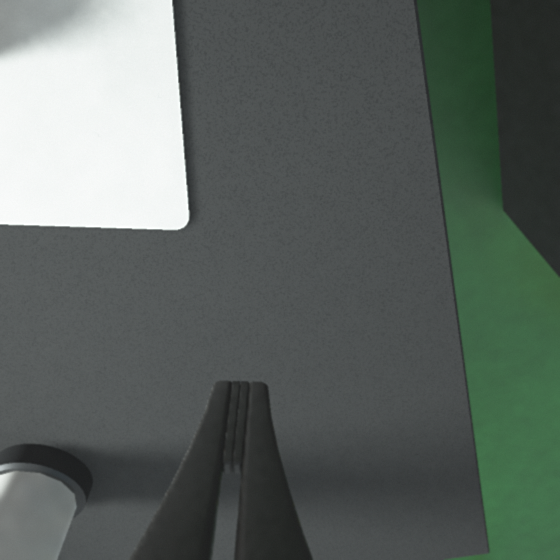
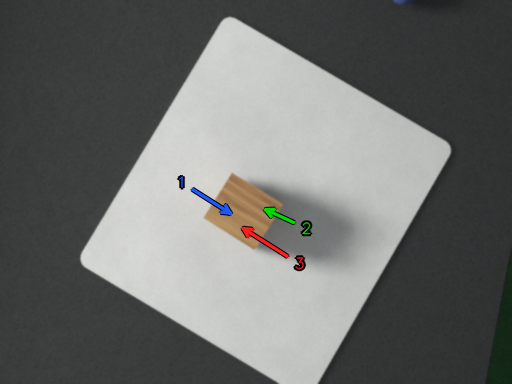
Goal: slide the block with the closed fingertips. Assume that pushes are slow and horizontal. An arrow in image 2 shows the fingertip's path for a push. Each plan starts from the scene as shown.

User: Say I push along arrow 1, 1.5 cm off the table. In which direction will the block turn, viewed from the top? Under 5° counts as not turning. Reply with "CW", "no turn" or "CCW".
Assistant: CCW

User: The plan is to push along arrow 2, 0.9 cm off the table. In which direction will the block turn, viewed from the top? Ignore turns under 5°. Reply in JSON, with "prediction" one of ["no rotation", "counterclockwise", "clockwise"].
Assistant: {"prediction": "counterclockwise"}
